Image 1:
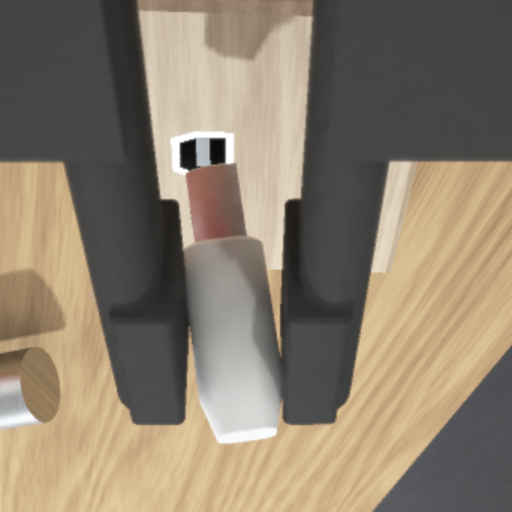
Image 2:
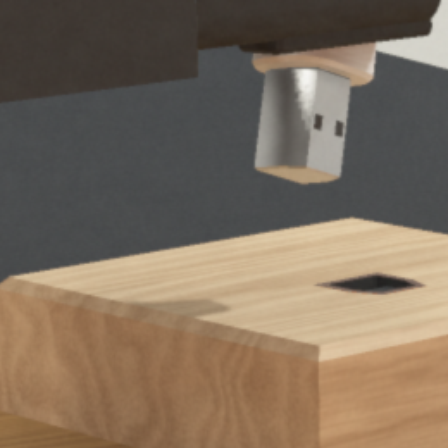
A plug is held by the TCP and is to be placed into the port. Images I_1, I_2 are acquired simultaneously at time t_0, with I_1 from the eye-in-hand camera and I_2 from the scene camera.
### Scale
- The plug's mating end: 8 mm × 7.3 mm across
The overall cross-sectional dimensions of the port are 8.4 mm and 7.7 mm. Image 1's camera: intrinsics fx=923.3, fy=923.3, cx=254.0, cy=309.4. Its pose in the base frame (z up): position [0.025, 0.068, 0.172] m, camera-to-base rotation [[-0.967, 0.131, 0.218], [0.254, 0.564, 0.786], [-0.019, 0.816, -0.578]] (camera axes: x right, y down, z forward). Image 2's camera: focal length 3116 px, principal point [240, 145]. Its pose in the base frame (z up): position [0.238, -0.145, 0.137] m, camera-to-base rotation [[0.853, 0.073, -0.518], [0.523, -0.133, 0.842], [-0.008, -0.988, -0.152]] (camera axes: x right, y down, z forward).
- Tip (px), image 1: [211, 176]

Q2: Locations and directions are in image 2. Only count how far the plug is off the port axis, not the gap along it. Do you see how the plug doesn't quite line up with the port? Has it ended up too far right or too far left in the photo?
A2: It's ended up too far left.

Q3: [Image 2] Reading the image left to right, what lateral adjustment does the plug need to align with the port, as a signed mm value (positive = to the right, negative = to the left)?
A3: +8.7 mm
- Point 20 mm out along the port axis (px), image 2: [374, 117]
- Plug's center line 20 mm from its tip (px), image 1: [229, 306]
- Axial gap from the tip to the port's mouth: 14.0 mm

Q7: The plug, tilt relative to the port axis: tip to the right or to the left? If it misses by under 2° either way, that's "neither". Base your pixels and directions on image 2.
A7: Left

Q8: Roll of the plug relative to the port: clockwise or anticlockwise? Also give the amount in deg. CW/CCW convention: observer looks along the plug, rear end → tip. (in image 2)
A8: 1.3° anticlockwise
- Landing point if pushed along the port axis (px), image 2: [301, 294]
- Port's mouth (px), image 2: [375, 284]

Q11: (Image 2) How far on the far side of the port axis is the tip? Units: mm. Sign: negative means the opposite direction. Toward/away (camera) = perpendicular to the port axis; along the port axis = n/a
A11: -5.4

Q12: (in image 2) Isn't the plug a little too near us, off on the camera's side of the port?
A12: Yes
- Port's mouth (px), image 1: [202, 155]
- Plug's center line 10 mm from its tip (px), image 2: [310, 91]
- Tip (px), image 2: [300, 175]

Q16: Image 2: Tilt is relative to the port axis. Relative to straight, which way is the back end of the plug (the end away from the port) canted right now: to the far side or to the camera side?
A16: Far side

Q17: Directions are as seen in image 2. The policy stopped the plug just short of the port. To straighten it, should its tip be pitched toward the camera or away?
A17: Its tip should be pitched away from the camera.
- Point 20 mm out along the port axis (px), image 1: [196, 251]
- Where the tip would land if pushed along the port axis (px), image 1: [215, 110]
